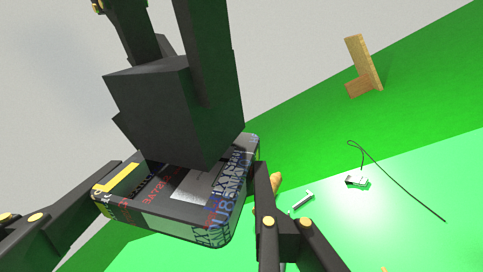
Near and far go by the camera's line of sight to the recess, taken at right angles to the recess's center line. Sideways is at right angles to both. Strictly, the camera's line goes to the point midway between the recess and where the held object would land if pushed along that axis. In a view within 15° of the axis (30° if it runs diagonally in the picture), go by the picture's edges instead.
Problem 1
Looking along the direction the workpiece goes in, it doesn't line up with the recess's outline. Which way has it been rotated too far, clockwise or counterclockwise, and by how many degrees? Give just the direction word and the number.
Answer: clockwise 7
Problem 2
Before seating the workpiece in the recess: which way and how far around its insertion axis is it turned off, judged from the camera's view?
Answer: clockwise 7°
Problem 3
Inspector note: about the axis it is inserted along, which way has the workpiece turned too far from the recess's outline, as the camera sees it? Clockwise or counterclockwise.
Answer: clockwise
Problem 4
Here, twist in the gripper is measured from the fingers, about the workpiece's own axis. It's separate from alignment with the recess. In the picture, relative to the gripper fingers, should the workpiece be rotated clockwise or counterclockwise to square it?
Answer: It should be rotated clockwise.
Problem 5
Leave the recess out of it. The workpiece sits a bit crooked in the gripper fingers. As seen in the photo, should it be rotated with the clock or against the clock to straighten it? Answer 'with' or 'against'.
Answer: with
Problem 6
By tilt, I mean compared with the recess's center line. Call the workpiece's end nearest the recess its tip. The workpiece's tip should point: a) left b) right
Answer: a
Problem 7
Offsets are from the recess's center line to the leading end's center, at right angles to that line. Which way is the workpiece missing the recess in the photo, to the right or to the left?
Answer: It's missing it to the right.
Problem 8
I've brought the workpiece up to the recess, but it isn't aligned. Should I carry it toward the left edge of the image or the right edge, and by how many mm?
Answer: The left edge, 15.2 mm
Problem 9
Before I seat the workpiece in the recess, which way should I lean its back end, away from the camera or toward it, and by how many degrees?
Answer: Toward the camera, by 3 degrees.
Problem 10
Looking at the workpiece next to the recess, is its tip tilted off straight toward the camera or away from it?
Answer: Its tip is tilted off toward the camera.
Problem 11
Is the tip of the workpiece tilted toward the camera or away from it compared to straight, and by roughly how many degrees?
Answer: Toward the camera, 3°
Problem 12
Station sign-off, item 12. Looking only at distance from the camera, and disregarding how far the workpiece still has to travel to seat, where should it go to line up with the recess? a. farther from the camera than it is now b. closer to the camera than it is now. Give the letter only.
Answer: b
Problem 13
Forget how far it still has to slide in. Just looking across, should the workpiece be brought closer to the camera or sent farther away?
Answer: closer
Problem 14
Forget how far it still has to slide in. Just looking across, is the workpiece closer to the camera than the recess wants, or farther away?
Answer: farther away
